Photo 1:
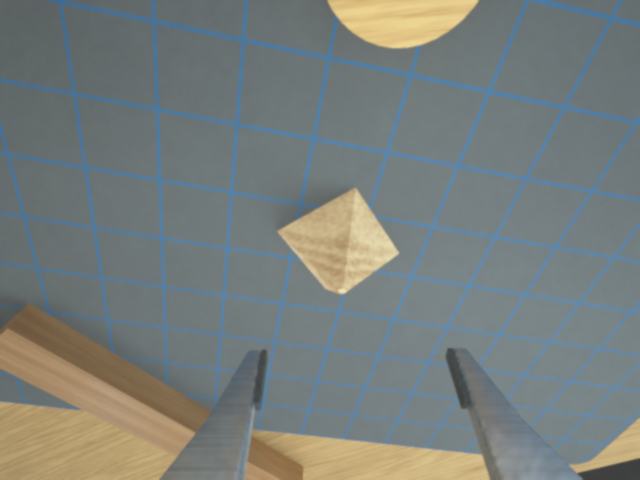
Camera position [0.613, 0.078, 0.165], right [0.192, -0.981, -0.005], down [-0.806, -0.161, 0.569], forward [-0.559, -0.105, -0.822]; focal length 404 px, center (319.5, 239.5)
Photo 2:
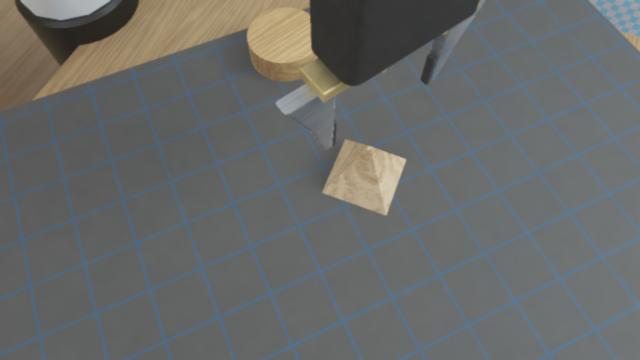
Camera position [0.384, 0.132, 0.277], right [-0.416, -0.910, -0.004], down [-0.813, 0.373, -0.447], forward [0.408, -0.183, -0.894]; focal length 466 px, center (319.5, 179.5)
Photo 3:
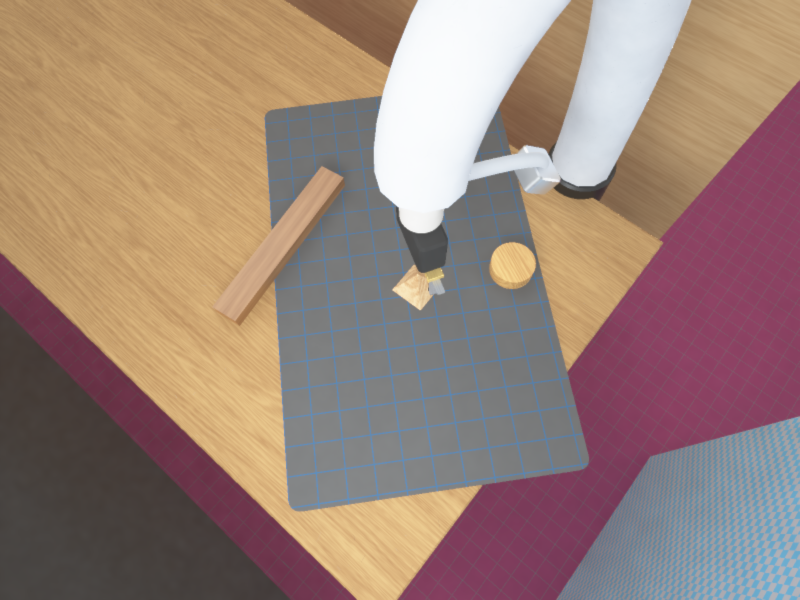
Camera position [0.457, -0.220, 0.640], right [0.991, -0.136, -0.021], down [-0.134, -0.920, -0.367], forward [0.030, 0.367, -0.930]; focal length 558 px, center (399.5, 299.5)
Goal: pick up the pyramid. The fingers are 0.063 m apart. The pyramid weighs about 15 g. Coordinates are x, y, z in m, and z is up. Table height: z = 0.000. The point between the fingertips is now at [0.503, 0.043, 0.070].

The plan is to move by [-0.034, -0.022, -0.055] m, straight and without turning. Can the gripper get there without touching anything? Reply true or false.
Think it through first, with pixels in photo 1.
Path of the gripper's tip: [356, 352] to [373, 316]
Height above the table: 0.070 m to 0.015 m
Nothing is in the way.
Answer: true
